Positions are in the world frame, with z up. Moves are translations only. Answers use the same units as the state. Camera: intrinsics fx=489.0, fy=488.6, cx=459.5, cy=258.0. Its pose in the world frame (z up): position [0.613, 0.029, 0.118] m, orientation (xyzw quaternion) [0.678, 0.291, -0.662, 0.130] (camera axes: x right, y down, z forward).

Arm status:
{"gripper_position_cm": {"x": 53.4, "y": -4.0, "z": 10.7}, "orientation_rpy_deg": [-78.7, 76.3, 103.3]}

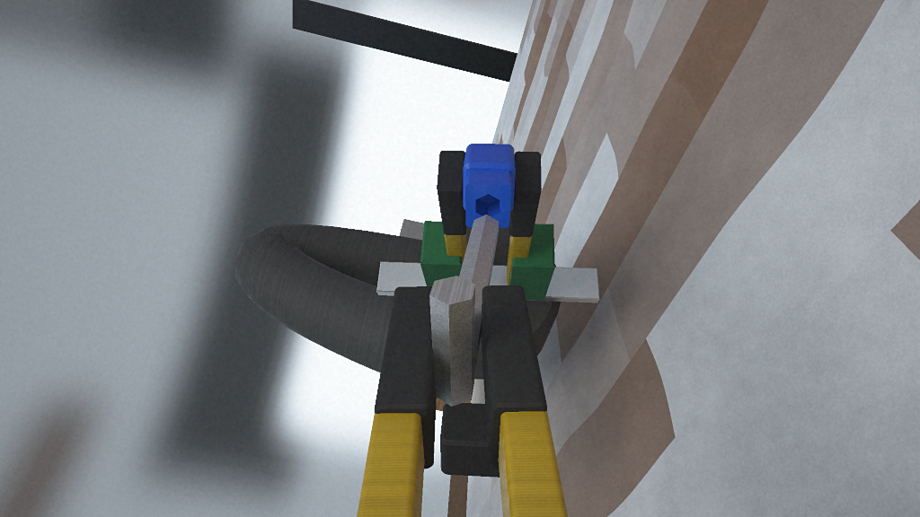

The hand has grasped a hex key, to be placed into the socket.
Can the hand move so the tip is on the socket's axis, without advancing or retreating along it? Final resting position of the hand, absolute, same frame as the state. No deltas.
{"x": 53.4, "y": -3.8, "z": 10.7}
